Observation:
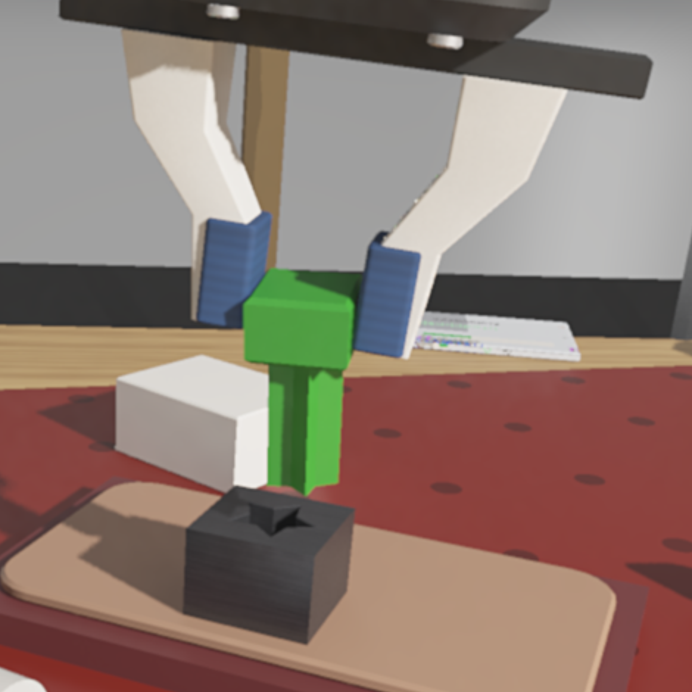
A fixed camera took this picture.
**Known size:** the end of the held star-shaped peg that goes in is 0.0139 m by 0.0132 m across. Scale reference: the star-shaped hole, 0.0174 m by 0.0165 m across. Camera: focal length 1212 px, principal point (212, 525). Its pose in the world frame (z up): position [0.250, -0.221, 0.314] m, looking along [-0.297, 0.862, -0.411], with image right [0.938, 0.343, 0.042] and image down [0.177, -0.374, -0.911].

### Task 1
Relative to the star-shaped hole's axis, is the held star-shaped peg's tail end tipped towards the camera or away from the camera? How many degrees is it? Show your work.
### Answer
If it were straight, the held star-shaped peg would be seen about 68° from end-on
It's seen about 62° from end-on
Its tail end leans 68 - 62 = 6° towards the camera, so its lower end points away from the camera
Answer: 6° towards
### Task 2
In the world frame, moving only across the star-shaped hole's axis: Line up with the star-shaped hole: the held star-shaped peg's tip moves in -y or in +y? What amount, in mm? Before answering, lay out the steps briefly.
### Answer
Move right ≈ -4.9 mm, along [0.96, 0.26, 0.00]
Move away from the camera ≈ 7.0 mm, along [-0.26, 0.96, 0.00]
y: -4.9 × 0.26 + 7.0 × 0.96 = 5.4 mm
Answer: 5.4 mm +y
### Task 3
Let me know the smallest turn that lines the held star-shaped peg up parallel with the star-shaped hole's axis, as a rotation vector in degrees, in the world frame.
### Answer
[-6, 1, 0]
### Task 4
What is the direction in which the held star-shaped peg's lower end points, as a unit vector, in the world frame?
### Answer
[0.01, 0.11, -0.99]
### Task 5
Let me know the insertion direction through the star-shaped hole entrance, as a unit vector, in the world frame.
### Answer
[0.00, 0.00, -1.00]
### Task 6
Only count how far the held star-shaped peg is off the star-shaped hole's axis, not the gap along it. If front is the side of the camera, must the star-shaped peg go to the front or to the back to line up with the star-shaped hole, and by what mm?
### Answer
To the back, 7.0 mm.
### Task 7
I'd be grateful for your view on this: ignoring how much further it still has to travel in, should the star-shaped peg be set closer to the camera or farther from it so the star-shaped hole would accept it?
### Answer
farther
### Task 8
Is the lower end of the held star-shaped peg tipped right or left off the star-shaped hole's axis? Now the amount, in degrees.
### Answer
2° right
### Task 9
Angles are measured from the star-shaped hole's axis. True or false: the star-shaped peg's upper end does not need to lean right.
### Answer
false
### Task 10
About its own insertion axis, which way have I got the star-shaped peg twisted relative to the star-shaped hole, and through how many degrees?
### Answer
Counterclockwise, through 9 degrees.
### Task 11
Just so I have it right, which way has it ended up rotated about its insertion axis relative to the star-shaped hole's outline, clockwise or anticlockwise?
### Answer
Anticlockwise
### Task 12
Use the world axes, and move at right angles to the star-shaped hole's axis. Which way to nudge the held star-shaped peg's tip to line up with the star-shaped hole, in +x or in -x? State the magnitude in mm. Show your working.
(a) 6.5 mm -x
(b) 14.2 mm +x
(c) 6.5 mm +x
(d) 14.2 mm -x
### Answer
Move right ≈ -4.9 mm, along [0.96, 0.26, 0.00]
Move away from the camera ≈ 7.0 mm, along [-0.26, 0.96, 0.00]
x: -4.9 × 0.96 + 7.0 × -0.26 = -6.5 mm
Answer: a
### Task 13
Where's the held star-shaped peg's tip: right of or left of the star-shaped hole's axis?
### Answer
Right
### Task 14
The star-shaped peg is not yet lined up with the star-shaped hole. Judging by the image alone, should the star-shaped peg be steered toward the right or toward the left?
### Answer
Toward the left
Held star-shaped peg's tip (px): (300, 478)
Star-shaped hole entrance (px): (272, 517)
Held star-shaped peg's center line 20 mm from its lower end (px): (303, 383)
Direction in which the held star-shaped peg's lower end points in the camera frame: [0.01, 0.87, 0.50]
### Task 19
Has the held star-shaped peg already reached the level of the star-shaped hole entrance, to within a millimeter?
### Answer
No
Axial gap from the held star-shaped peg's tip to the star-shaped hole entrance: 11.8 mm
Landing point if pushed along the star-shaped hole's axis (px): (296, 533)
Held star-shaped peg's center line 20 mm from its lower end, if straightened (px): (308, 380)
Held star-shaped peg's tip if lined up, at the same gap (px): (276, 464)
